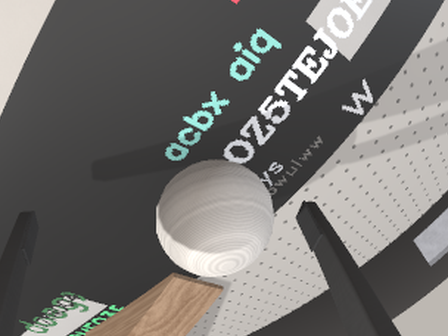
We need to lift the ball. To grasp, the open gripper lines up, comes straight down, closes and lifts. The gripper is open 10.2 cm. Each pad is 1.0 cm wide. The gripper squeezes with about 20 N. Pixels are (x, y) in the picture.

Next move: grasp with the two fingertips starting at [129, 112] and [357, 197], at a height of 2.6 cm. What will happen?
The fingers miss it, and close on air.
